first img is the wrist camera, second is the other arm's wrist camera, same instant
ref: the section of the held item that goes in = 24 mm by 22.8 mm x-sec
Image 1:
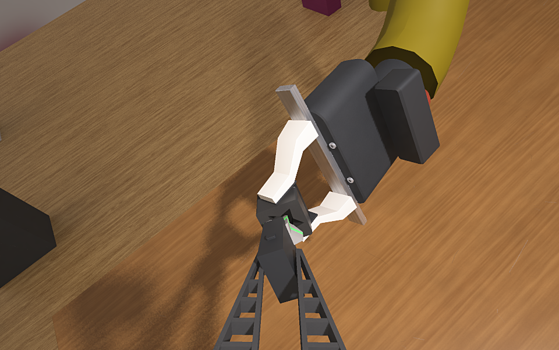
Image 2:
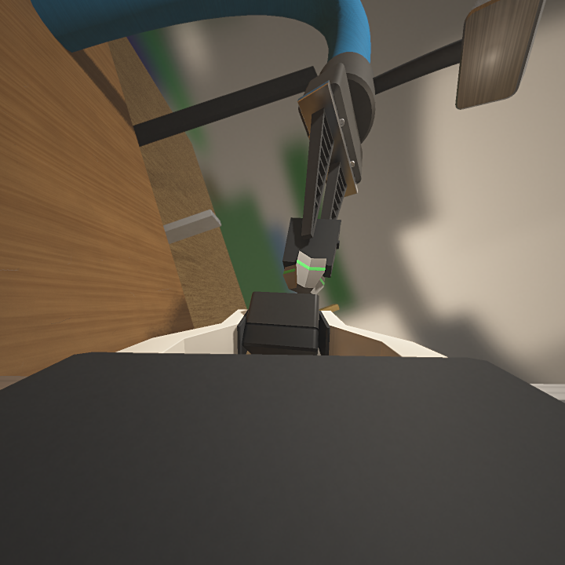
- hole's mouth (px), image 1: (284, 224)
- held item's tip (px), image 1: (281, 225)
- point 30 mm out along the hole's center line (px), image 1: (286, 256)
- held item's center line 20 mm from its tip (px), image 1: (281, 244)
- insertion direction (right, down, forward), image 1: [-0.02, -0.49, 0.87]
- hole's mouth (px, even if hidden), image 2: (287, 307)
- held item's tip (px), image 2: (302, 291)
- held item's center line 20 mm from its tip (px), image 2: (308, 260)
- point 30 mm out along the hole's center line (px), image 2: (293, 260)
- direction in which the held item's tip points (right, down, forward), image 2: [-0.21, 0.84, -0.50]
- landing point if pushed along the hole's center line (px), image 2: (301, 307)
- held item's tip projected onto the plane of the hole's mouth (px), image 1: (281, 216)
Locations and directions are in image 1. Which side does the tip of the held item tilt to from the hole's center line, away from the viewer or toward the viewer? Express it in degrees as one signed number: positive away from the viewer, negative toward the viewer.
6
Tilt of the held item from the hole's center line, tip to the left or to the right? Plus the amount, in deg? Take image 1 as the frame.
1 degree right
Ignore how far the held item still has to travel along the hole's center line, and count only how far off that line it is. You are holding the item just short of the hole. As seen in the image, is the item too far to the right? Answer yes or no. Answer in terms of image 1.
No
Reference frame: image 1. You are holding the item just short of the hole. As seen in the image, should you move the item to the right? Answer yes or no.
Yes
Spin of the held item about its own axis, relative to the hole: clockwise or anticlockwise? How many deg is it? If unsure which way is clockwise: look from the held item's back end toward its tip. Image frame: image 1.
1 degree clockwise
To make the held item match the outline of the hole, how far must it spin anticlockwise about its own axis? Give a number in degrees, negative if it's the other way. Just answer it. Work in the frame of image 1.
1
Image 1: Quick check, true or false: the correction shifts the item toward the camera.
False
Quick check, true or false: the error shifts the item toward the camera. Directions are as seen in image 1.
True
